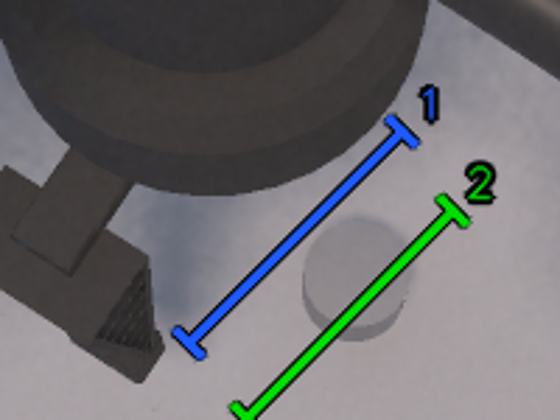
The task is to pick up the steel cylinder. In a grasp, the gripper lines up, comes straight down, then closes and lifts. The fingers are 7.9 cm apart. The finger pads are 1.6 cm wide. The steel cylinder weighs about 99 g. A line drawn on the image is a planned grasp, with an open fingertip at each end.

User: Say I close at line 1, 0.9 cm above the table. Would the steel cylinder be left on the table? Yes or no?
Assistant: Yes
